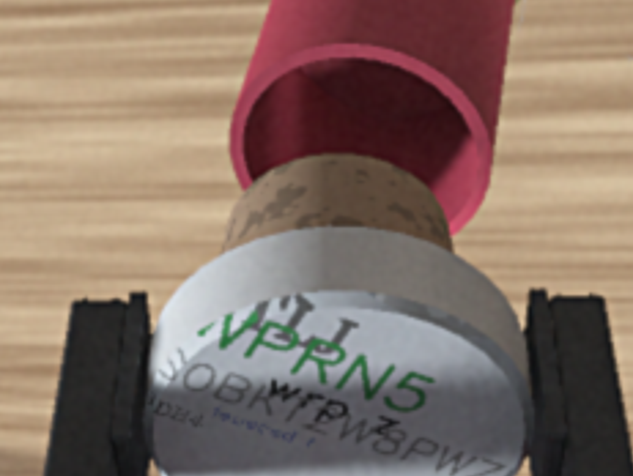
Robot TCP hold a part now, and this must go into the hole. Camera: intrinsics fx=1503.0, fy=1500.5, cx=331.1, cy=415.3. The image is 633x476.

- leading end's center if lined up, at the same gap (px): [338, 244]
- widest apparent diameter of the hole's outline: 237 px
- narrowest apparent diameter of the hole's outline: 188 px
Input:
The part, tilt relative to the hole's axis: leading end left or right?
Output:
left
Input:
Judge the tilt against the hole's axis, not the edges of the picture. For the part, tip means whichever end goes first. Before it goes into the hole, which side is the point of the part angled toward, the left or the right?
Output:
It's angled toward the left.
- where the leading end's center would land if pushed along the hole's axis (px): [357, 158]
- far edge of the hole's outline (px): [338, 245]
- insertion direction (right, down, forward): [0.16, -0.72, 0.67]
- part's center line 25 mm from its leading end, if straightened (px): [296, 415]
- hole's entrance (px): [359, 158]
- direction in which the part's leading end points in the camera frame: [0.00, -0.74, 0.67]
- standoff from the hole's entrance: 15 mm
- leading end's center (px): [337, 244]
